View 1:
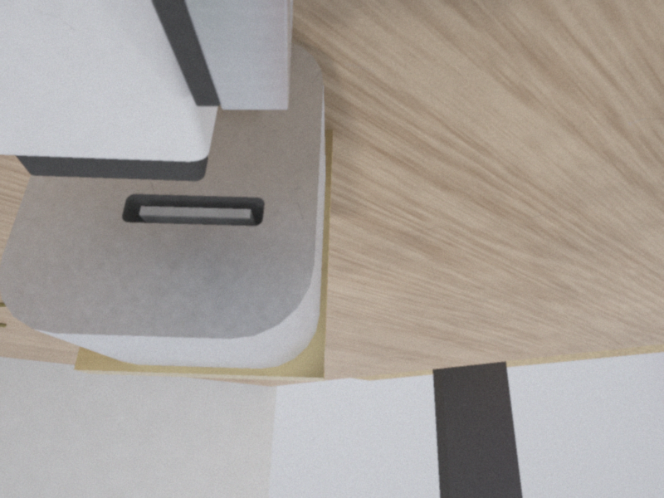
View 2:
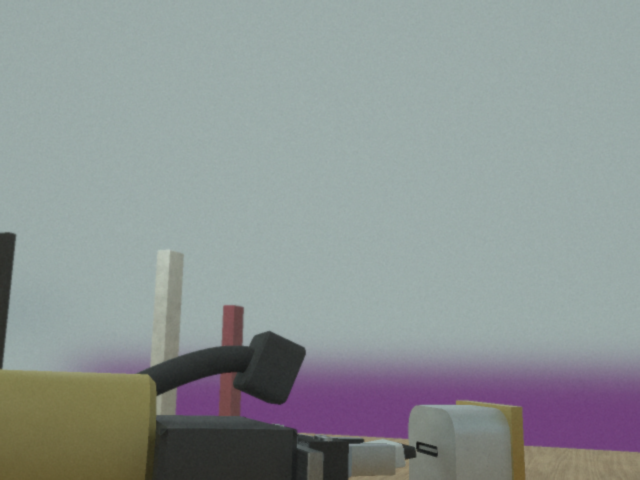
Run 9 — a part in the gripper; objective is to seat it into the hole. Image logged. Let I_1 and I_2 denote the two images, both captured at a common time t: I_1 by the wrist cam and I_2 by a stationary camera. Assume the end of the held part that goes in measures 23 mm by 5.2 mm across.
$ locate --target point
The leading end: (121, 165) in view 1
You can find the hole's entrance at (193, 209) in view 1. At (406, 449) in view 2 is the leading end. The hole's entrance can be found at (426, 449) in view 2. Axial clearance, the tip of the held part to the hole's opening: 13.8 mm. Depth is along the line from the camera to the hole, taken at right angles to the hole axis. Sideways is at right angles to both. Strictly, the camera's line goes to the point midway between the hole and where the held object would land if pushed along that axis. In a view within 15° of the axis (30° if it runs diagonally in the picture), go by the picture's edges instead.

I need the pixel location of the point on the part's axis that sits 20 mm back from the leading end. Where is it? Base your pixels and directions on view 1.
(48, 23)
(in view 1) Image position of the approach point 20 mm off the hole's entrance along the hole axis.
(146, 132)
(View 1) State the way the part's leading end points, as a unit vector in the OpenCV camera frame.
[-0.06, 0.52, 0.85]
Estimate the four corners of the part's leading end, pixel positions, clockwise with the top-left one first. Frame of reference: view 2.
(397, 442), (415, 446), (417, 457), (398, 452)
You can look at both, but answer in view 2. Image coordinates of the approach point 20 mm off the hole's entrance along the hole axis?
(390, 450)
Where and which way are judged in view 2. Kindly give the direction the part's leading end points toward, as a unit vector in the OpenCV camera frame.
[0.96, -0.09, 0.28]
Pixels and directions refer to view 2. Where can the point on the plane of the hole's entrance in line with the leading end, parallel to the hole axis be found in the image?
(432, 448)
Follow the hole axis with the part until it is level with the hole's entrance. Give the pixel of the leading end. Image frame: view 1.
(158, 213)
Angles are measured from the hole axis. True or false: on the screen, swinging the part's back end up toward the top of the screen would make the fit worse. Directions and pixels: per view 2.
False
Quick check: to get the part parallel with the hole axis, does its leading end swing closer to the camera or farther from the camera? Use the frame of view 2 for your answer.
farther
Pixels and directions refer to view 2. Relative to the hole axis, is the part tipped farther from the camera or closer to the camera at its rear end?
farther
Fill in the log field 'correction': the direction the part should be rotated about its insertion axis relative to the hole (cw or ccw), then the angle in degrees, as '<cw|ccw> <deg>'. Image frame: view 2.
cw 1.8
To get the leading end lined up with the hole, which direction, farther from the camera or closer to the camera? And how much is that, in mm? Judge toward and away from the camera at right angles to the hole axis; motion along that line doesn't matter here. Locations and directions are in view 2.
farther, 5.8 mm
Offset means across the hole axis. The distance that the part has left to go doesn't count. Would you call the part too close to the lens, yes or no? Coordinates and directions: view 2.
Yes
